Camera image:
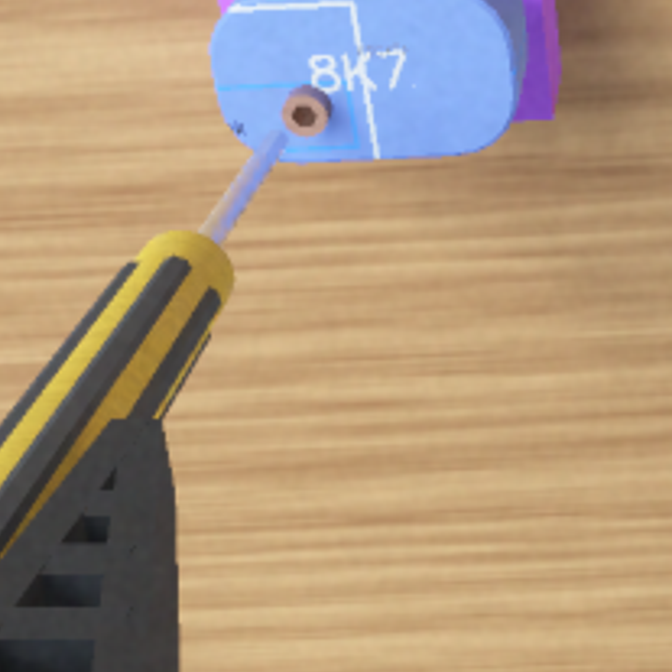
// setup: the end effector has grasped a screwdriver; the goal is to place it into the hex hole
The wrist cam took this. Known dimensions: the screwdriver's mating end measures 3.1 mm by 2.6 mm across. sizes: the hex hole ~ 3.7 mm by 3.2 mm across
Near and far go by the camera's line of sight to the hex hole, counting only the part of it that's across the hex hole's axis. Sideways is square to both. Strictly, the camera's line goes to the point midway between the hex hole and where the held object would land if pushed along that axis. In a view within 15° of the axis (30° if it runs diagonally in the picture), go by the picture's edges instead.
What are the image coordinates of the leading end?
(277, 138)

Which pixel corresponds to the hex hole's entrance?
(304, 116)

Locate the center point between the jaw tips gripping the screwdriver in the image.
(50, 455)

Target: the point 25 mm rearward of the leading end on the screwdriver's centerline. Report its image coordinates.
(230, 208)

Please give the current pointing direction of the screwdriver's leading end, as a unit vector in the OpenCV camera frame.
[-0.02, -0.41, 0.91]

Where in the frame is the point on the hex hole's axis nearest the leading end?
(283, 157)

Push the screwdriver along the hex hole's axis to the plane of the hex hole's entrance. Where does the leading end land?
(299, 98)

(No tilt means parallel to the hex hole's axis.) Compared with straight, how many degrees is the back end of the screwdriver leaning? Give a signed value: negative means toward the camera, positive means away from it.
-5°

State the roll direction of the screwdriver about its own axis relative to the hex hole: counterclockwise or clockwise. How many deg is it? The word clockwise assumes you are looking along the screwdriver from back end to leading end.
Unclear from this view: probably between 12 degrees clockwise and 27 degrees counterclockwise. I'd look again from closer, or from another side.

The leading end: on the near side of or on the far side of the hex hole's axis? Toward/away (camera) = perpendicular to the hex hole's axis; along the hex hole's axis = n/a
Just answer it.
Near side
